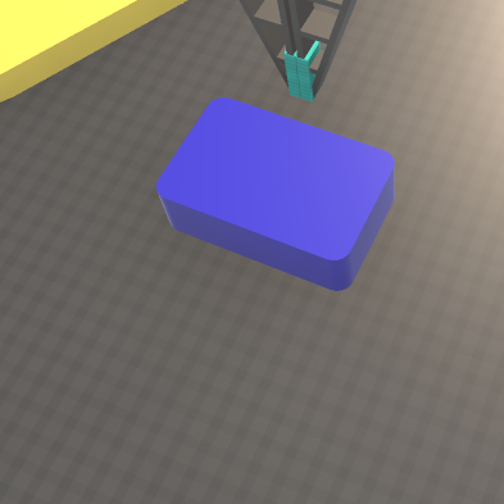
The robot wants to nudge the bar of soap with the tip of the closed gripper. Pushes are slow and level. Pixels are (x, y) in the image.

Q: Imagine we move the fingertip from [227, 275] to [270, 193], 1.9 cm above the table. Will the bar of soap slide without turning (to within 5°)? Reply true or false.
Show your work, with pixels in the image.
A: In the image, it goes mostly up.
The center of mass is at [278, 191]. Projected to the push's height, it's at [276, 181].
The push's line passes through the center of mass.
Pushing up, through the center of mass, slides it with almost no turn.
Answer: true
